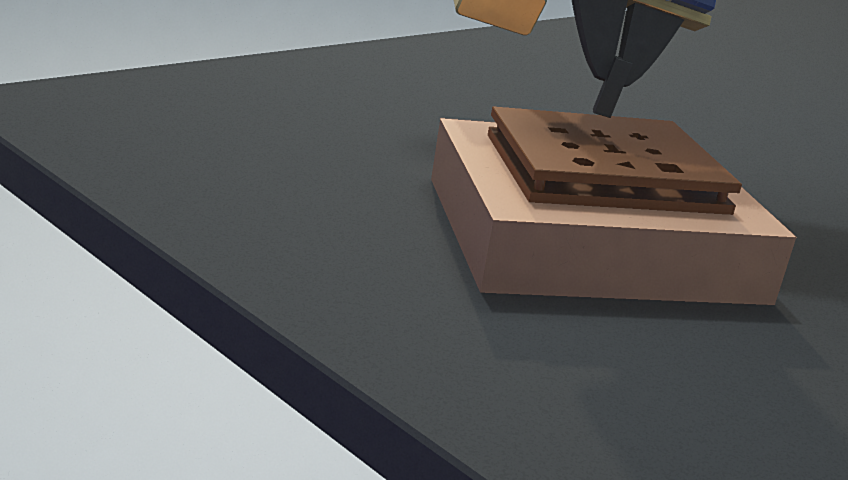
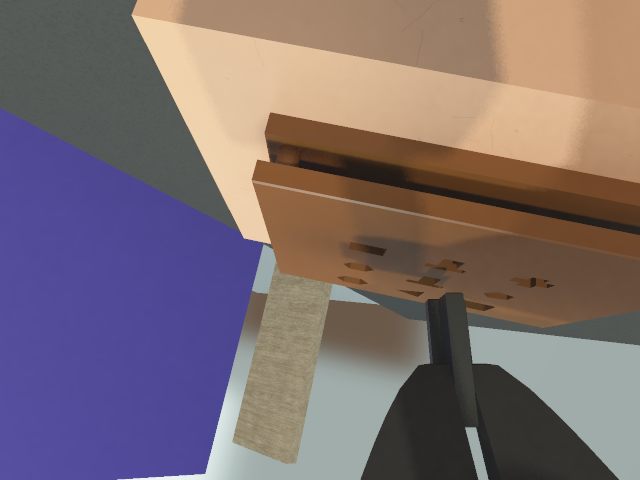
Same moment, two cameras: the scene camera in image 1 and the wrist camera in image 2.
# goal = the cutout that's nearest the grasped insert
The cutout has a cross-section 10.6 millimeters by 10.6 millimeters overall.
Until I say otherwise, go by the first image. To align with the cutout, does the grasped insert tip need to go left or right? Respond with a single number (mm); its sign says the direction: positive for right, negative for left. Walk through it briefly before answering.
Leading end at (599, 113), cutout at (598, 133)
Gap along the axis ≈ 9.4 mm
Pushed straight in, it lands at (595, 130)
Its miss has a component of 3.9 px left
Scale that way ≈ 1.92 px/mm
Offset = 3.9 / 1.92 = 2.0 mm
So: +2.0
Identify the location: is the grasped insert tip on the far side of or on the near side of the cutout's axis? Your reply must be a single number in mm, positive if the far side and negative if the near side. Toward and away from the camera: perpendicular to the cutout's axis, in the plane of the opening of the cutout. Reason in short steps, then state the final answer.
The first image: leading end at (599, 113), cutout at (598, 133)
The second image: leading end at (448, 296), cutout at (448, 265)
Let g be the gap along the axis, d the offset away from the first image's camera, and s the offset to the right in the first image
s ≈ -2.1 mm
In the first image it looks 10.3 mm out along the axis: 0.95 g + 0.3 d = 10.3
In the second image it looks 0.9 mm across the axis (right is positive): 0.6 d + 0.8 s = 0.9
Solving: g = 9.5 mm, d = 4.3 mm
So: +4.3
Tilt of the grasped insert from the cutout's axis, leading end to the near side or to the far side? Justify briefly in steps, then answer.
If it were straight, the grasped insert would be seen about 73° from end-on
It's seen about 82° from end-on
Its rear end leans 82 - 73 = 9° to the far side, so its leading end points to the near side
So: near side
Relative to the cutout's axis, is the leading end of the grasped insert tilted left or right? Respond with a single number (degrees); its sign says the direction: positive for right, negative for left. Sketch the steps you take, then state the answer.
Leading end at (599, 113)
30 mm back along its center line: (620, 59)
If it were straight, that would be at (611, 57)
The difference has a component of 9.8 px right
At about 1.96 px/mm, that's 9.8 / 1.96 = 5.0 mm
Its rear end leans asin(5.0 / 30) = 10° that way, so its leading end points left
So: -10
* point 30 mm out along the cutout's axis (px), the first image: (610, 78)
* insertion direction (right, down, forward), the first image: [-0.14, 0.90, 0.42]
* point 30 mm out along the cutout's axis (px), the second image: (433, 379)
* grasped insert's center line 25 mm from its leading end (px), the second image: (459, 401)
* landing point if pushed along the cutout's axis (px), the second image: (452, 261)
